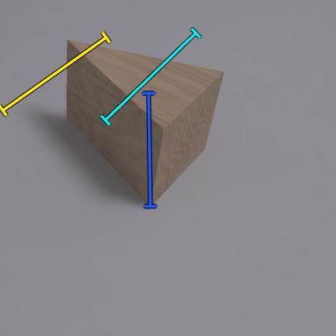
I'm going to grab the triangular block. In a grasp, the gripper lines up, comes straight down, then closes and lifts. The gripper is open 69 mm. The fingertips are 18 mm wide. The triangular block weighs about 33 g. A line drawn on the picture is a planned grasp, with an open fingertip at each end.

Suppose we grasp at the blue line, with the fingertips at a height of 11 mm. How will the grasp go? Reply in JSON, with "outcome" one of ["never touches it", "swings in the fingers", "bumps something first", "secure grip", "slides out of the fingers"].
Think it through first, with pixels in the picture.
Open fingertips: (150, 206) and (148, 93)
Way in: clear.
The fingers overlap it by 31 mm from their tips.
Width at the pads: 44 mm
Once gripped, the pads press on it about 5° from head-on.
Weight: about 33 g
Center of mass: (144, 119), 9 mm horizontally from the middle of where it's gripped
The pads can hold that.
Answer: {"outcome": "secure grip"}
